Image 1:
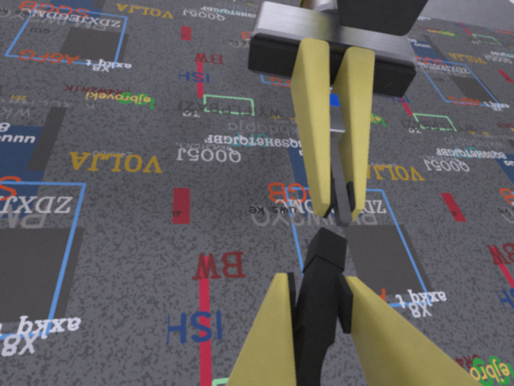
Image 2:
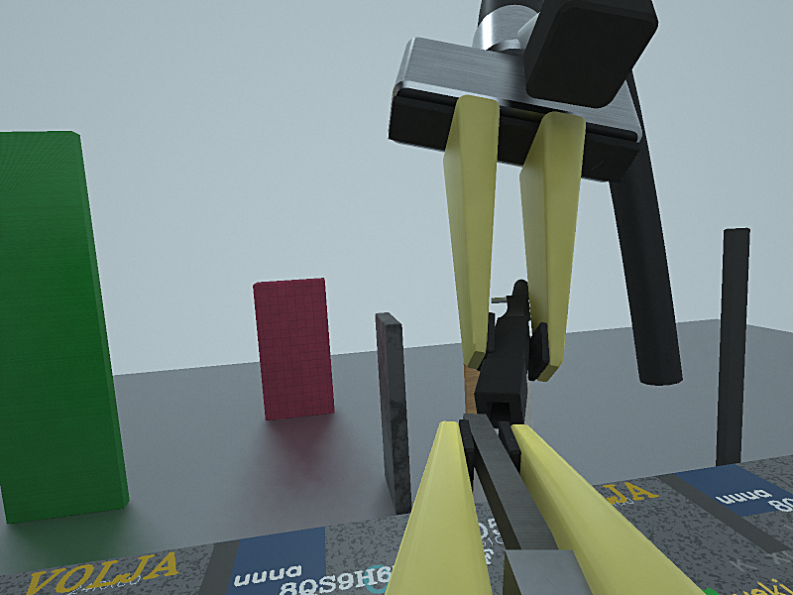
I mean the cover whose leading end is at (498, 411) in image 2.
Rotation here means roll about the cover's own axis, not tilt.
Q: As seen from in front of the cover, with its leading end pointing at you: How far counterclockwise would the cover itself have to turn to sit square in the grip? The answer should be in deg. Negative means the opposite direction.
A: -22
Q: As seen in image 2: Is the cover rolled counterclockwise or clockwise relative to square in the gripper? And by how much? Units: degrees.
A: Counterclockwise, 22°
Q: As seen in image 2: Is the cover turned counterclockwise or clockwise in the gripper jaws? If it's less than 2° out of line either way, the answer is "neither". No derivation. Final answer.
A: Counterclockwise
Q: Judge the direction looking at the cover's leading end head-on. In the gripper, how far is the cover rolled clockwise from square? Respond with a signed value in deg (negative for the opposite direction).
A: -22
